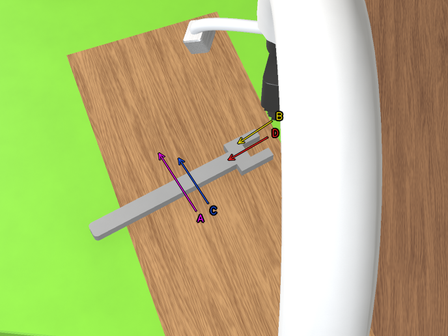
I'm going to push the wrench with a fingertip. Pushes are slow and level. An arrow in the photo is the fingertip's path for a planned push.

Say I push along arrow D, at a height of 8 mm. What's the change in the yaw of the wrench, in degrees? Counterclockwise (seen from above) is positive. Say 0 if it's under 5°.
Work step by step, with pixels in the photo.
The push goes from (267, 137) to (228, 159).
In the photo, it goes mostly left.
The center of mass is at (188, 183).
The push's line passes through the center of mass.
Pushing left, through the center of mass, slides it with almost no turn.
Answer: 0
